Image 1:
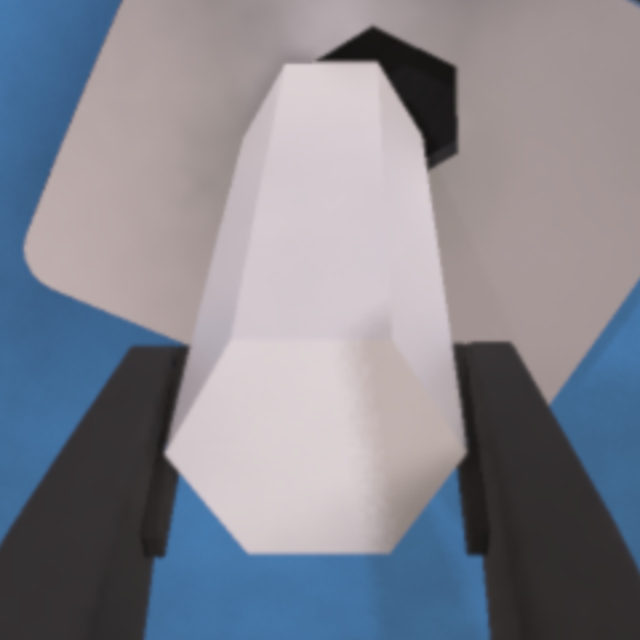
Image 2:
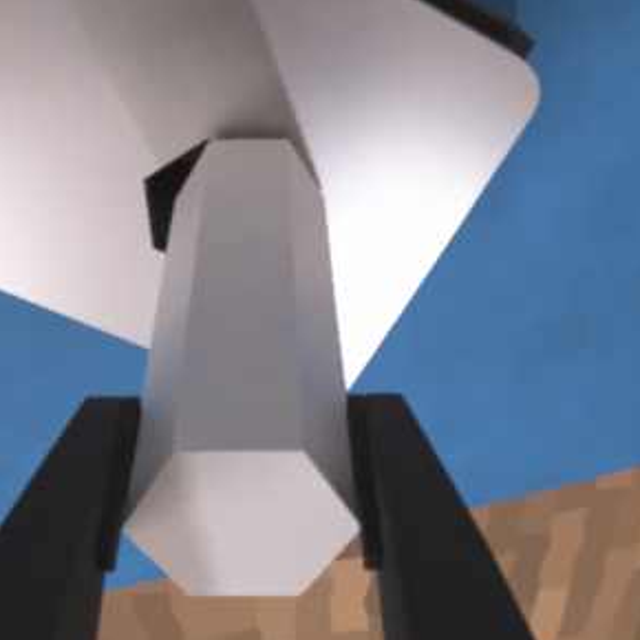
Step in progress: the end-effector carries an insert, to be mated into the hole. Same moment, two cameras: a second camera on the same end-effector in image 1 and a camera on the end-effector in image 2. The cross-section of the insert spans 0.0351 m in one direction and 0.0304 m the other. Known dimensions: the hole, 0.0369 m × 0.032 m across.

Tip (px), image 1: (332, 136)
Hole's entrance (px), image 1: (376, 114)
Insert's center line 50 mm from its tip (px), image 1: (326, 245)
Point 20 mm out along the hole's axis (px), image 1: (378, 153)
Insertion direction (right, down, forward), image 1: [-0.02, -0.56, 0.83]
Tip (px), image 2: (250, 198)
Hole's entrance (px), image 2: (213, 209)
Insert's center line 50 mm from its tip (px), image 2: (246, 315)
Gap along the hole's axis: 2.2 mm
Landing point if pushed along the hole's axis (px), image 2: (250, 194)
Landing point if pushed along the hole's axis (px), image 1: (332, 132)
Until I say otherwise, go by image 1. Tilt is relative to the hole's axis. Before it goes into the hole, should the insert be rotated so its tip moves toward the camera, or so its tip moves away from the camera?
It should be rotated so its tip moves toward the camera.
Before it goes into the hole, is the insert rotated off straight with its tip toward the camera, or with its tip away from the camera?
It's rotated with its tip away from the camera.
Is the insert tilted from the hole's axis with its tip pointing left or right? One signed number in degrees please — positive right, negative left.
0
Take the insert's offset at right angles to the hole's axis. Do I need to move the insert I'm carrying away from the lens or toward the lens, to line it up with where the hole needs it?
I need to move it toward the lens.
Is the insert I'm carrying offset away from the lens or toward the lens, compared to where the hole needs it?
It's offset away from the lens.
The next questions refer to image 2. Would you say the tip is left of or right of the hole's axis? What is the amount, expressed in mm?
Right, 8.4 mm
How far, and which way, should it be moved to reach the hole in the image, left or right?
8.4 mm left
